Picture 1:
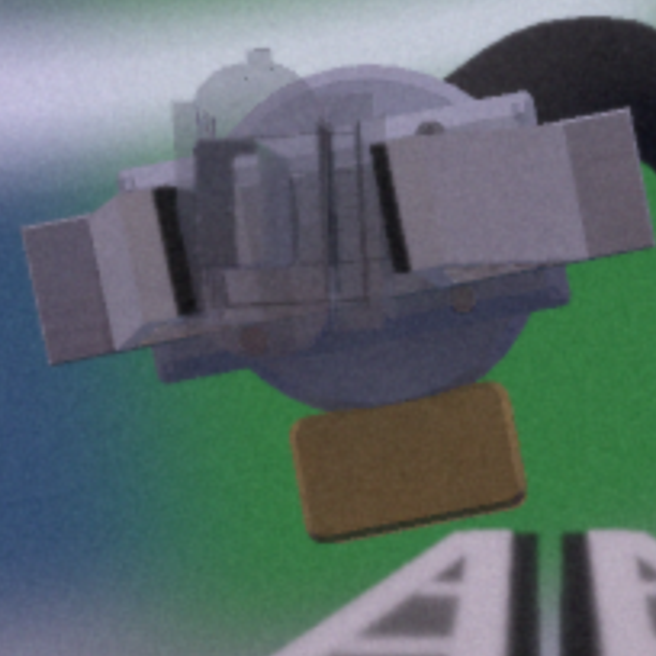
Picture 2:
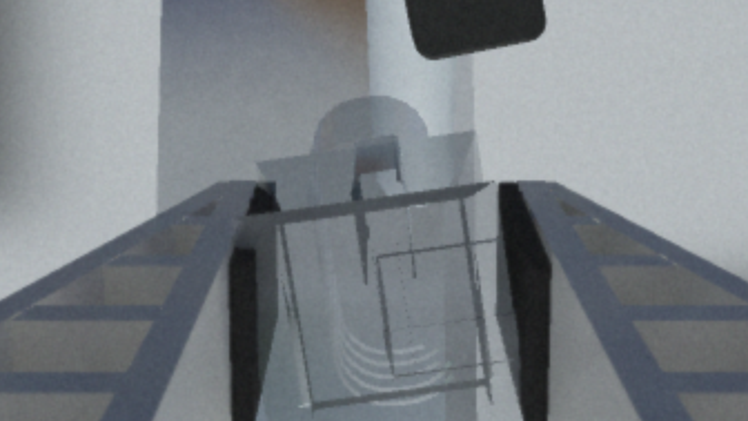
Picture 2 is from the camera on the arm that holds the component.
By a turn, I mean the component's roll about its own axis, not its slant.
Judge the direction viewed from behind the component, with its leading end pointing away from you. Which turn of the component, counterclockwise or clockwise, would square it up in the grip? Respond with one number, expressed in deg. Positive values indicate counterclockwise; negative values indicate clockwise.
-8
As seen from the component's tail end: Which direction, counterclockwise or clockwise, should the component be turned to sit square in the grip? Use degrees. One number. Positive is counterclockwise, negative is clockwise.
-8
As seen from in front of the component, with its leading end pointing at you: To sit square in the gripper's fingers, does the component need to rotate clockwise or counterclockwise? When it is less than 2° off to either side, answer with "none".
counterclockwise
